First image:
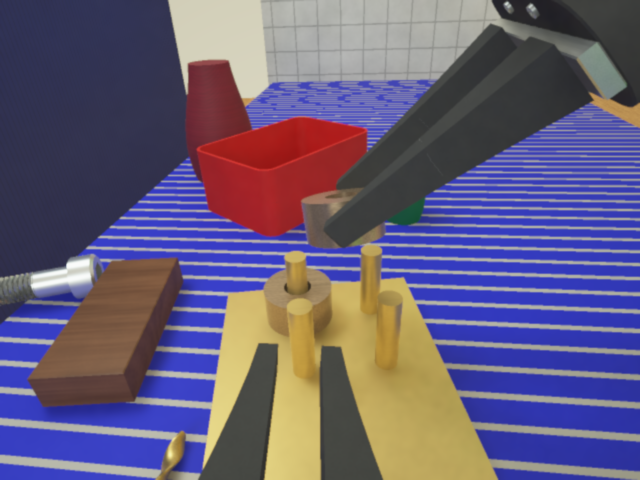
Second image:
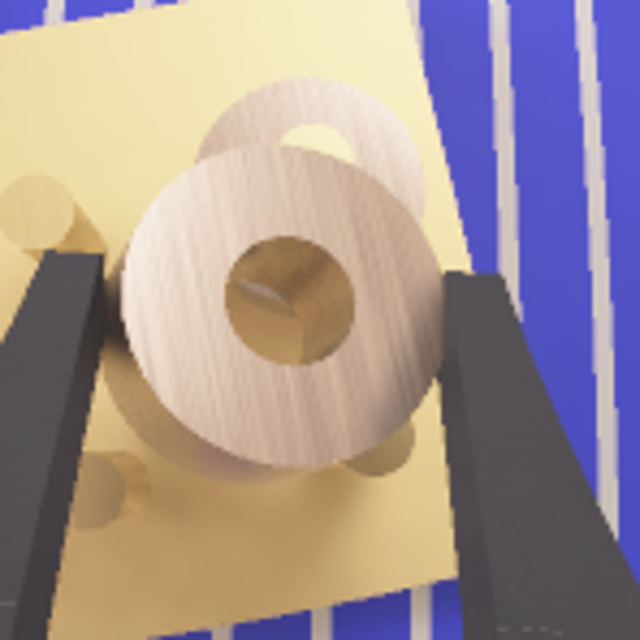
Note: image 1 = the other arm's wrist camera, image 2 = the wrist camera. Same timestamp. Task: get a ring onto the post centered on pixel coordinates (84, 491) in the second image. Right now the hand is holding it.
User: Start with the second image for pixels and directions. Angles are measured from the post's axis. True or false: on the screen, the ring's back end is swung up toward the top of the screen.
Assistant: True
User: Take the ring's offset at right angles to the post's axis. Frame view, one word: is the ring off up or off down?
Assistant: up
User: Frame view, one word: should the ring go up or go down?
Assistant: down
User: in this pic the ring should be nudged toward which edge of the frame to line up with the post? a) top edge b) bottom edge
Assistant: b
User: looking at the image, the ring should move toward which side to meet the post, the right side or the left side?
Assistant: the left side
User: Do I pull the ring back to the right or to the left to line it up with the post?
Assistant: left
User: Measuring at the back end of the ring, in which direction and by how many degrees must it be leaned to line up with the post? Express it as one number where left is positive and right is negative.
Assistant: +15°
